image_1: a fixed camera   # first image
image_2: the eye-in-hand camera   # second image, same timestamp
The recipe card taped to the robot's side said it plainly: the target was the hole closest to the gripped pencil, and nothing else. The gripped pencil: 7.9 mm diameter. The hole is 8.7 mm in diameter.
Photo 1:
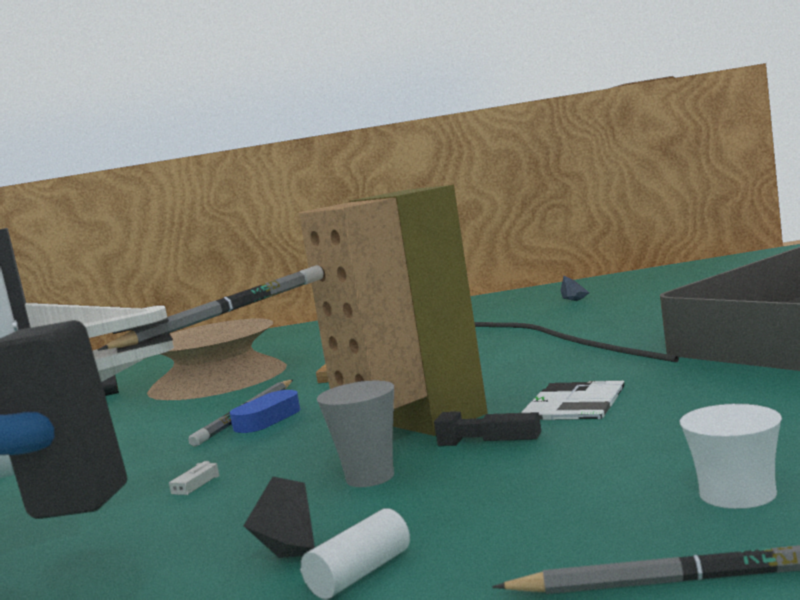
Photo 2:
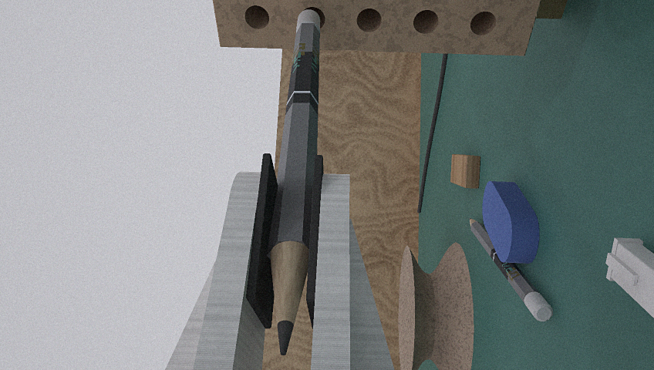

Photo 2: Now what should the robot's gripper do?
Tilt the gripped pencil's back end 2.6° to the left and 5.8° further from the camera, pivoting on its leading end. Shift the gripped pencil 1.2 mm to the right. Then push it straight in.
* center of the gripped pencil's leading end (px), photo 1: x=319, y=271
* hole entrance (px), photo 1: x=321, y=274
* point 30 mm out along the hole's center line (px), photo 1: x=274, y=285
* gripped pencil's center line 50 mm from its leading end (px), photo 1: x=245, y=297
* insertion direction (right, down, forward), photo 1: [0.77, -0.22, 0.60]
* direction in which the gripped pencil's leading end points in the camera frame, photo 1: [0.70, -0.28, 0.66]
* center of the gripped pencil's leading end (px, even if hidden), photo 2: x=309, y=19
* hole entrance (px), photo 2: x=312, y=19
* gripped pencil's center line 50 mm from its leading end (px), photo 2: x=304, y=83
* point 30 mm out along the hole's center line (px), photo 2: x=304, y=60
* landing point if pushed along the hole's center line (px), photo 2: x=309, y=19
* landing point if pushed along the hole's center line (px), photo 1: x=320, y=271
